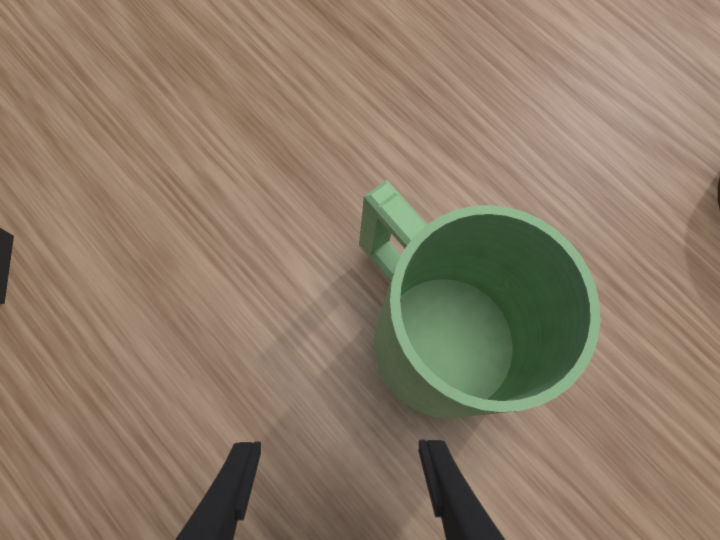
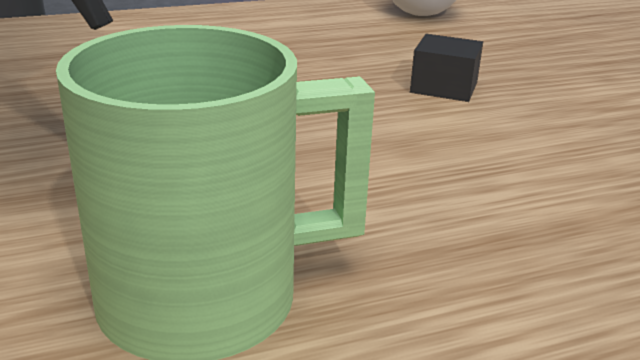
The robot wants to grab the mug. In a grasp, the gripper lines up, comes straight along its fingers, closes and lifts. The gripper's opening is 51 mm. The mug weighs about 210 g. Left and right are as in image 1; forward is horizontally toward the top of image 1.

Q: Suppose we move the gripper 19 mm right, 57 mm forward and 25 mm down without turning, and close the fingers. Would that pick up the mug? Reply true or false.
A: true
